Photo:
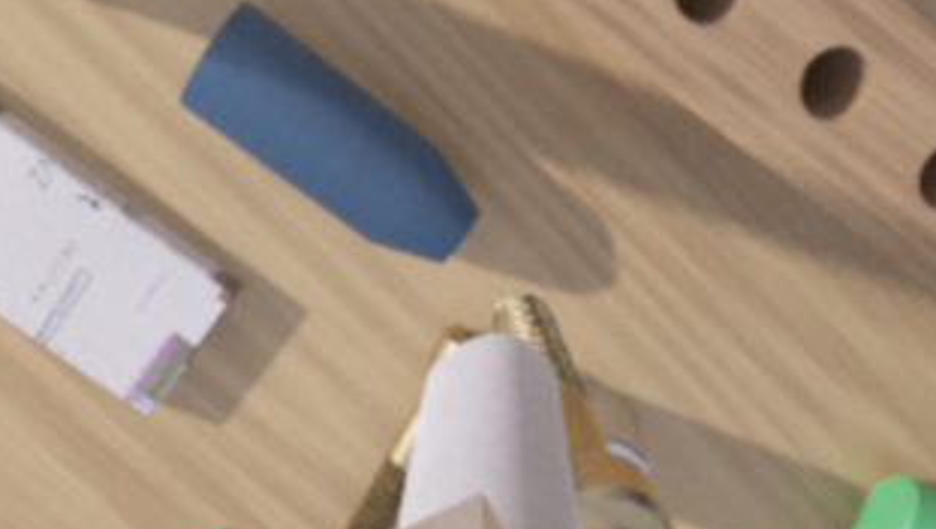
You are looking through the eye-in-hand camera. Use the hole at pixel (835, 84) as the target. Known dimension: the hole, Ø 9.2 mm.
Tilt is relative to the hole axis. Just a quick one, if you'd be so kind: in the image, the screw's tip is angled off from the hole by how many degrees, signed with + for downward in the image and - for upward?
-4°

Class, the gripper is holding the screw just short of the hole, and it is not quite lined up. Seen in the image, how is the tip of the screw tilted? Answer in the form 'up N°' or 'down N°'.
up 4°

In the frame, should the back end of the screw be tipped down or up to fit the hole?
up

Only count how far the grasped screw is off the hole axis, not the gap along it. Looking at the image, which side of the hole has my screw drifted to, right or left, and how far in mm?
Left, 39 mm

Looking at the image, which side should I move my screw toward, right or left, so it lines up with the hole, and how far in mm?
Right, 39 mm

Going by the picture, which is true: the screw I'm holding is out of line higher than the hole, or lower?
lower

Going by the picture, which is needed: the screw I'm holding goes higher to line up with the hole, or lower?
higher

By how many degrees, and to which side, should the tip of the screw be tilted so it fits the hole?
7° to the right
